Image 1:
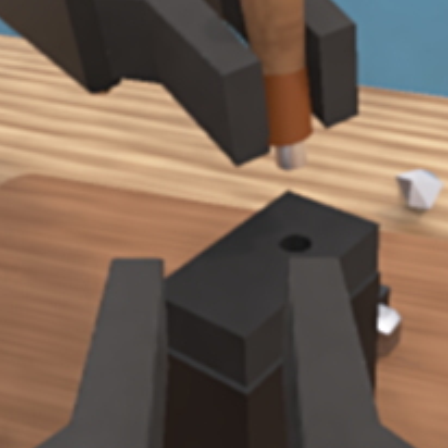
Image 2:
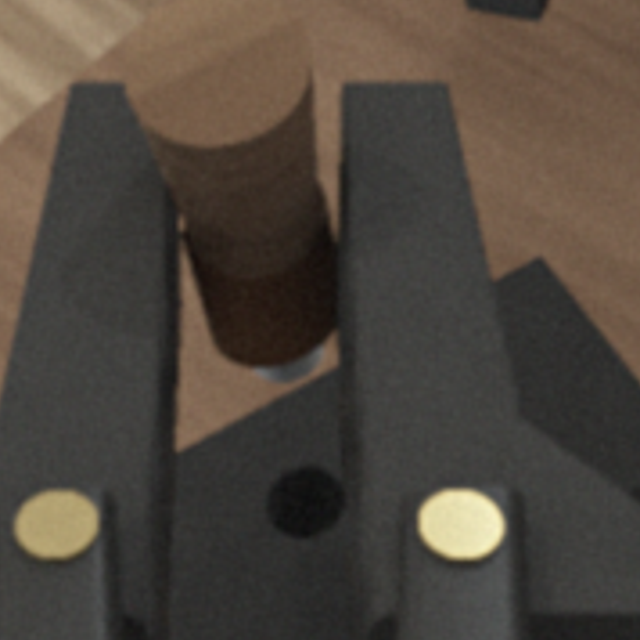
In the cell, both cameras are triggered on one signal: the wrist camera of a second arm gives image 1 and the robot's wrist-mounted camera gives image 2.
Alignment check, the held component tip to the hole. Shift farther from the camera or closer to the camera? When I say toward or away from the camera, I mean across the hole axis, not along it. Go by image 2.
Closer
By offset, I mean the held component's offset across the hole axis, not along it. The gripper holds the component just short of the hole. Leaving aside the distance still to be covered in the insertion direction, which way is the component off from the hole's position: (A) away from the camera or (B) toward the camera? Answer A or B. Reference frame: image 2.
A
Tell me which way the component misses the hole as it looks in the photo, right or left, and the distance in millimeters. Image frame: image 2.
Right, 2.0 millimeters
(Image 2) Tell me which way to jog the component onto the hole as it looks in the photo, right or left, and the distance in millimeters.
Left, 2.0 millimeters
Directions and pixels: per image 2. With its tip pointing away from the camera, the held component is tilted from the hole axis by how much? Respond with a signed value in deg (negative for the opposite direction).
8
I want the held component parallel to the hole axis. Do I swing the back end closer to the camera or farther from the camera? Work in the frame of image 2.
Farther
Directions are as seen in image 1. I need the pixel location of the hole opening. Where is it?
[295, 243]
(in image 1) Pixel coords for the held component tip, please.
[291, 164]
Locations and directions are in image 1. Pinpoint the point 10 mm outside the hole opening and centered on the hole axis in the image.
[295, 202]
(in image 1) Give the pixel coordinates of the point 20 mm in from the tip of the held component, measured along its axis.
[280, 69]
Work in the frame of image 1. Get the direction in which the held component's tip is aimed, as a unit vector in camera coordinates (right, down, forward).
[0.13, 0.92, 0.37]
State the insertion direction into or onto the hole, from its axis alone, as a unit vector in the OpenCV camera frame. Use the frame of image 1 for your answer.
[0.04, 0.88, 0.46]
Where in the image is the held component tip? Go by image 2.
[286, 348]
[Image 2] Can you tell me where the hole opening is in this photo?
[305, 501]
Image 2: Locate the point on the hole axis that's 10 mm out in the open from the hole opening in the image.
[287, 438]
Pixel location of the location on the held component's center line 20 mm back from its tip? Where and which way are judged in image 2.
[255, 222]
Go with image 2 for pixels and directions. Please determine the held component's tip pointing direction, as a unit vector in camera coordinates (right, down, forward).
[0.12, 0.65, 0.75]
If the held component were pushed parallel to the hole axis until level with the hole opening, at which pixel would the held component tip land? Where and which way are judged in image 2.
[323, 482]
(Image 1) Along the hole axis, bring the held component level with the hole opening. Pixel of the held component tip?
[292, 248]
